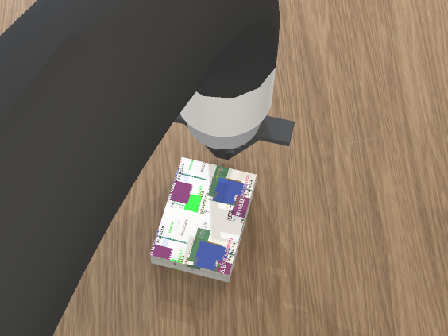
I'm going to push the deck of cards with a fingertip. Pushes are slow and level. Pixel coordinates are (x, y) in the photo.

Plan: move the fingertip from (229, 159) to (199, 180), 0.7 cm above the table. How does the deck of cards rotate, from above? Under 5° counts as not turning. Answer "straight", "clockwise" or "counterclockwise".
counterclockwise
